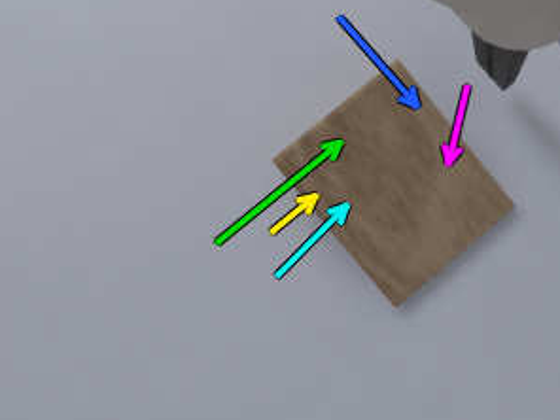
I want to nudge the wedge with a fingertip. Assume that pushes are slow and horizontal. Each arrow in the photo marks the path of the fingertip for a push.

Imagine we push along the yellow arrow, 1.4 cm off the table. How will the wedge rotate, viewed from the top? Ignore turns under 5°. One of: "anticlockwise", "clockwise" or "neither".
neither
